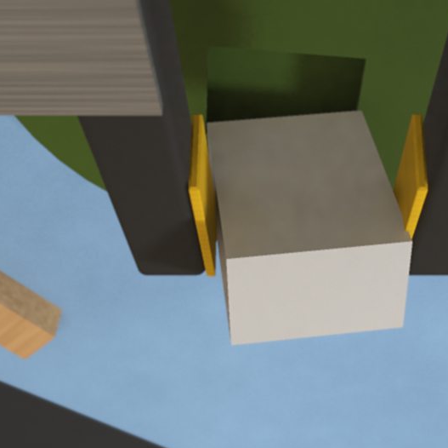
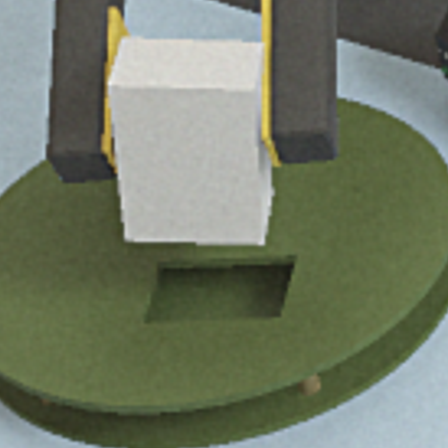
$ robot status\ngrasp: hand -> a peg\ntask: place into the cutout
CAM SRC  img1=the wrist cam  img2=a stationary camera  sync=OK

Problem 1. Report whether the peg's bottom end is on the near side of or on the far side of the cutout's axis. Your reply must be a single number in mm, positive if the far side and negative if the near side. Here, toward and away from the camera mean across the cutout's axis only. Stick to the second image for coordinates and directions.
-1
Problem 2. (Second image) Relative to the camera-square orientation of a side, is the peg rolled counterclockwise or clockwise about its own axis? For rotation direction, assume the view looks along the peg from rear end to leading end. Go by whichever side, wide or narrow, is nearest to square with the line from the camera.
Clockwise
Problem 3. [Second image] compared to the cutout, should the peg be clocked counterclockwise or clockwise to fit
clockwise
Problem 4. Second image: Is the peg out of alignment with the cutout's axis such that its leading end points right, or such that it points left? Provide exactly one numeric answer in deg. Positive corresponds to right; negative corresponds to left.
-9
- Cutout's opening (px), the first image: (282, 97)
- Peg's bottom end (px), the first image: (284, 158)
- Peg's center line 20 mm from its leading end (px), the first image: (300, 218)
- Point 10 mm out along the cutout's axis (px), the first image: (282, 123)
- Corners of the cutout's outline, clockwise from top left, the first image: (208, 45), (366, 58), (351, 145), (204, 134)
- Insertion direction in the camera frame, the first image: [0.01, -0.66, 0.75]
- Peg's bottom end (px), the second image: (200, 217)
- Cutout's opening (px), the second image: (218, 288)
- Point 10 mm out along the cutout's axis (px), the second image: (209, 256)
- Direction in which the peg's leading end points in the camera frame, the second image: [-0.06, 0.78, 0.62]
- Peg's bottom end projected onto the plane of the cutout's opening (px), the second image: (221, 289)
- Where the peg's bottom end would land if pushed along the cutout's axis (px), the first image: (285, 99)
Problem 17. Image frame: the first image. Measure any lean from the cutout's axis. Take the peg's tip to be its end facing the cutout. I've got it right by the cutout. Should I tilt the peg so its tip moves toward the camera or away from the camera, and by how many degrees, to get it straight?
Tip toward the camera, 2°
